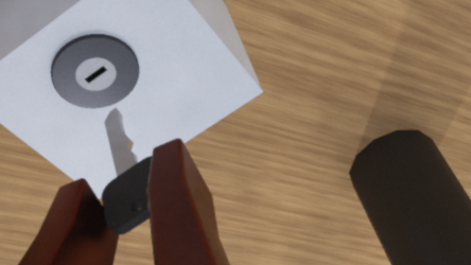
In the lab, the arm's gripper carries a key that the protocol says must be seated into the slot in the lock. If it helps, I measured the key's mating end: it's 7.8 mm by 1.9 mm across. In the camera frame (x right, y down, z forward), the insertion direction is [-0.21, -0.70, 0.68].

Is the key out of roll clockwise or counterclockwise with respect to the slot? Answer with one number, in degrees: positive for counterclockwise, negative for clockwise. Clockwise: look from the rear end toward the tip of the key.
-2

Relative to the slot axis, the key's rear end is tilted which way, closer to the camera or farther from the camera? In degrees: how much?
closer, 6°

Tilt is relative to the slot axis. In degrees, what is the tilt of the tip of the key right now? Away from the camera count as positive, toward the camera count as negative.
+6°

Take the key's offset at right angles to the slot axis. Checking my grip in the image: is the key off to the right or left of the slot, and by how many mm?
Right, 3.7 mm

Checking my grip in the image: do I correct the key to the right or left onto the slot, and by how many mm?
Left, 3.7 mm

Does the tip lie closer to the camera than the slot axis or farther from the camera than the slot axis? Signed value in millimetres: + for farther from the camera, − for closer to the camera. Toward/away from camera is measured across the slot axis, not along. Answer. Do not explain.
-5.1

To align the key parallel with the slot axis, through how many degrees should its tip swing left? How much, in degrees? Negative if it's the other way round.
-2

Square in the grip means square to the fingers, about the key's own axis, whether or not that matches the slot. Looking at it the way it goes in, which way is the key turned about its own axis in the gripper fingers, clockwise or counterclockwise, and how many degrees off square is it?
7° counterclockwise
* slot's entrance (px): [95, 74]
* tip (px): [114, 111]
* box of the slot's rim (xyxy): [84, 65, 107, 83]
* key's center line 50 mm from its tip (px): [141, 215]
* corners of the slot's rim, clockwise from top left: [84, 79], [103, 65], [107, 69], [88, 83]
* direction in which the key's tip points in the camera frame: [-0.23, -0.62, 0.75]
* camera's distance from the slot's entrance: 25.9 cm
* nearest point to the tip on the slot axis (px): [105, 125]
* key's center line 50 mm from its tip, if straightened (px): [138, 229]
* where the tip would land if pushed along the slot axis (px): [104, 60]
